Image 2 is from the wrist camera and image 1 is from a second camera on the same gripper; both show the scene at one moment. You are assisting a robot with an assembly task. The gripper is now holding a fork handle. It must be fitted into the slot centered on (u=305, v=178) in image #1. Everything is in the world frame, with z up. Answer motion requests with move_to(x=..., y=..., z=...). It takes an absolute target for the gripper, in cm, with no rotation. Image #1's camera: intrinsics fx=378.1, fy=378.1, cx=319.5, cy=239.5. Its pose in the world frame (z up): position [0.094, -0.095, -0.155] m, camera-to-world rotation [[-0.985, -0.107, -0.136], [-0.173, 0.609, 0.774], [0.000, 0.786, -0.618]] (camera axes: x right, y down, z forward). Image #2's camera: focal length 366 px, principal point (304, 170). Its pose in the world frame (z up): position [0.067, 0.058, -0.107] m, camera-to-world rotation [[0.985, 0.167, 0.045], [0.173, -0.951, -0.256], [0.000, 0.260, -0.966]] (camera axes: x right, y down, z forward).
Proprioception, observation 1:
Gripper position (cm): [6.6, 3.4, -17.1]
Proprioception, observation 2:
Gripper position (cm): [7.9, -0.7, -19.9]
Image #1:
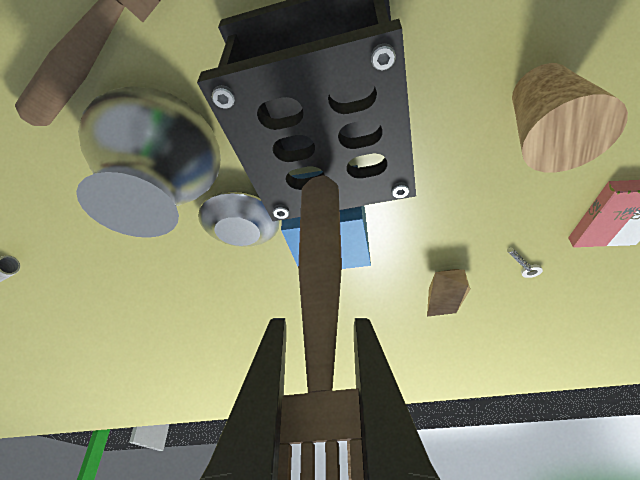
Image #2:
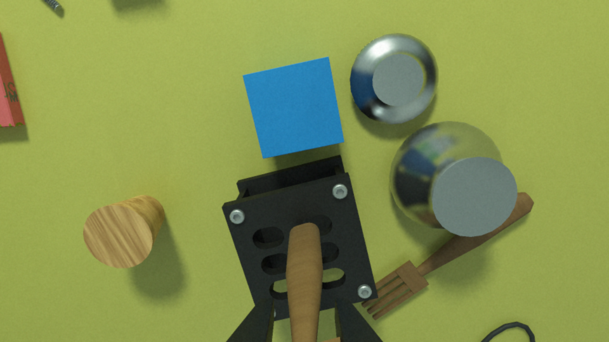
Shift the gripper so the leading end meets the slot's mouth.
move_to(x=8.4, y=-0.6, z=-20.1)
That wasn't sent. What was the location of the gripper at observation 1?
[6.6, 3.4, -17.1]
